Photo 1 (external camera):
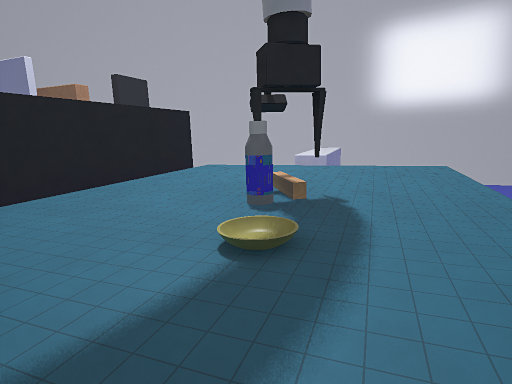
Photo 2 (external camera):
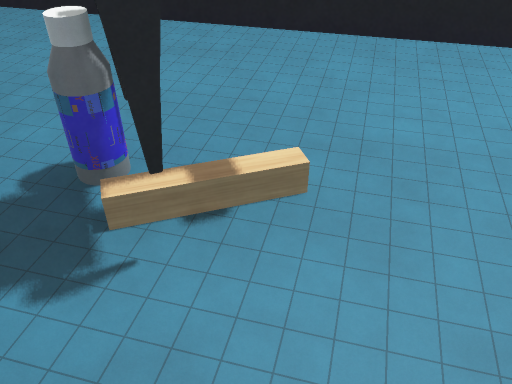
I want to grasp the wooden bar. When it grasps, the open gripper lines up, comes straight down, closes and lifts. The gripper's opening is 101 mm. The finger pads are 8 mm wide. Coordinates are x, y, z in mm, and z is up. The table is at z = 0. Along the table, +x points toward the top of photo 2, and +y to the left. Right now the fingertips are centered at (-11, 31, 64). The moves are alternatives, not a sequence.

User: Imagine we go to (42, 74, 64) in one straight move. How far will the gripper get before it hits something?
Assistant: About 10 mm

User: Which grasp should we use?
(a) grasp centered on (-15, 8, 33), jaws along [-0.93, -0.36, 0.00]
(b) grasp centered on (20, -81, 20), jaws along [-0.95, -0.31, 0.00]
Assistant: (b)

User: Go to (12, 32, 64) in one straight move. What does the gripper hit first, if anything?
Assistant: Nothing

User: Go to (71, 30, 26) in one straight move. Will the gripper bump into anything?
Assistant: No

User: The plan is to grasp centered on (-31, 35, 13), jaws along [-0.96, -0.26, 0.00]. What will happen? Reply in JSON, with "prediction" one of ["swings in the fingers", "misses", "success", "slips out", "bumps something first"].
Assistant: {"prediction": "success"}

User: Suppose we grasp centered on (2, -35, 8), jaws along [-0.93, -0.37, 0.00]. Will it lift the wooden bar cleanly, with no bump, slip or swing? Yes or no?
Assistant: Yes

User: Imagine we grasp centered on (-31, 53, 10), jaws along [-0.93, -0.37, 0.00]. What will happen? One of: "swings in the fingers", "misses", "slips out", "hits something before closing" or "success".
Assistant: hits something before closing

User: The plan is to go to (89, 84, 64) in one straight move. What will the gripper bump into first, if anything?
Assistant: The bottle

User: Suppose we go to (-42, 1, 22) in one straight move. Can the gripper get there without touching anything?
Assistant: Yes
